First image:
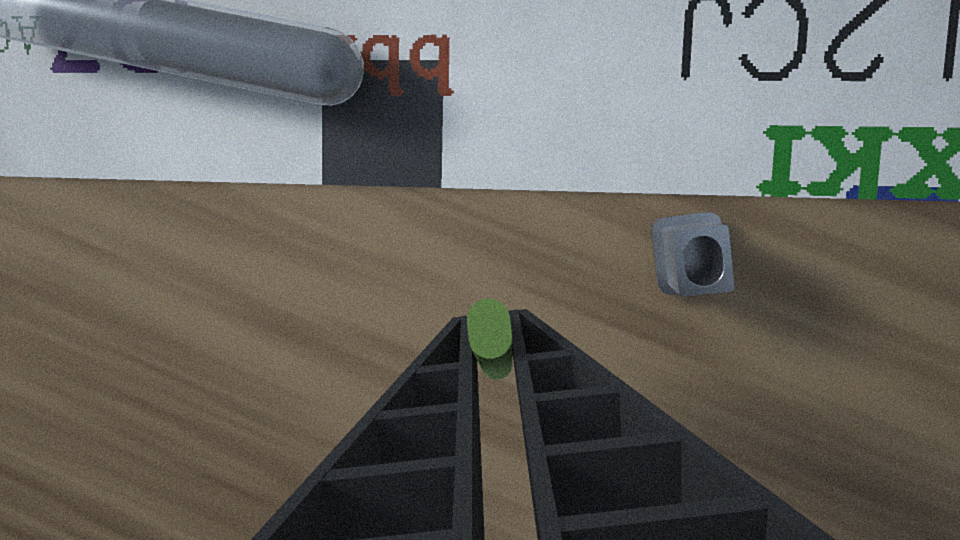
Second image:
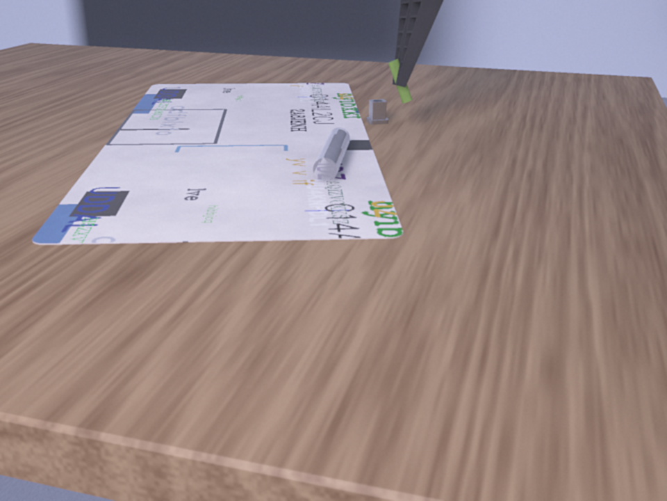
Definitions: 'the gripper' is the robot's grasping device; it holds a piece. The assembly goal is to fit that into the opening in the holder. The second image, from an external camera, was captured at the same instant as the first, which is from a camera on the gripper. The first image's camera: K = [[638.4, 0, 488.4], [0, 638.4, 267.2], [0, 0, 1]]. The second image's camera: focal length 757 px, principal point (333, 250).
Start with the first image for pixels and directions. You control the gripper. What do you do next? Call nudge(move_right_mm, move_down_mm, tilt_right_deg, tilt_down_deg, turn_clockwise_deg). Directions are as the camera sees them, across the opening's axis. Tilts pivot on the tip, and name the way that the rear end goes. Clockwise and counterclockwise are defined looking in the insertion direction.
nudge(38.5, -17.9, -5, 21, 0)
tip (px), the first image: (496, 357)
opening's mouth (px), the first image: (703, 261)
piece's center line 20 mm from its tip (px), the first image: (492, 341)
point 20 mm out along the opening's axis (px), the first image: (728, 273)
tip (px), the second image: (407, 101)
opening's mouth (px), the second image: (377, 100)
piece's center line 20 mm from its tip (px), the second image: (398, 77)
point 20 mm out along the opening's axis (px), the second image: (378, 76)
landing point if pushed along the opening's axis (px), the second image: (406, 111)
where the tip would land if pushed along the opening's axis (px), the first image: (500, 347)
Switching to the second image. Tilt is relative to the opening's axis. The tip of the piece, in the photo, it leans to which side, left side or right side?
right
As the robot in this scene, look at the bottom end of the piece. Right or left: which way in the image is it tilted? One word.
right
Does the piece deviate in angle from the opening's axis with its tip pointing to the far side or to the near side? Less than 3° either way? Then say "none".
none
